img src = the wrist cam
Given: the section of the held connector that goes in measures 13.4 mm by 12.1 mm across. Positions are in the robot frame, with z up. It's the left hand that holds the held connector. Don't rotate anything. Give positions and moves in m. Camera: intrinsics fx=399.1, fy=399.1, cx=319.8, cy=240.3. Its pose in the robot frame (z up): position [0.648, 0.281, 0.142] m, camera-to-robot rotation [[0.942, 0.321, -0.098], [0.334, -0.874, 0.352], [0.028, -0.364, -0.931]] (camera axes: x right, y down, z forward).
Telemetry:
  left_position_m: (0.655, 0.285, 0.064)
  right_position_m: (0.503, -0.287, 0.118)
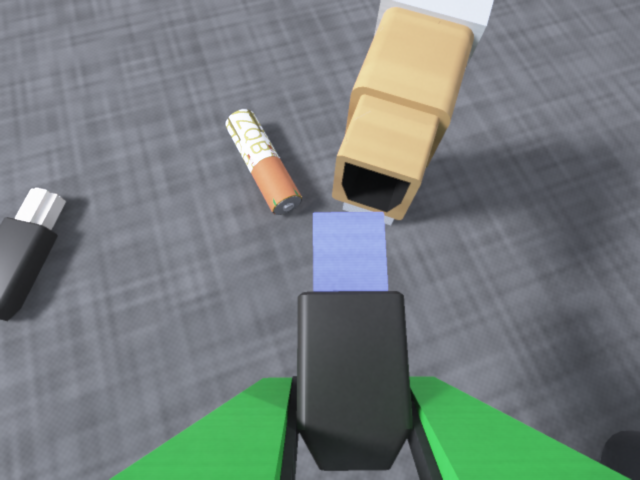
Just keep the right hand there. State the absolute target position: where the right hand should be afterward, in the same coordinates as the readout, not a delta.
(0.503, -0.287, 0.118)
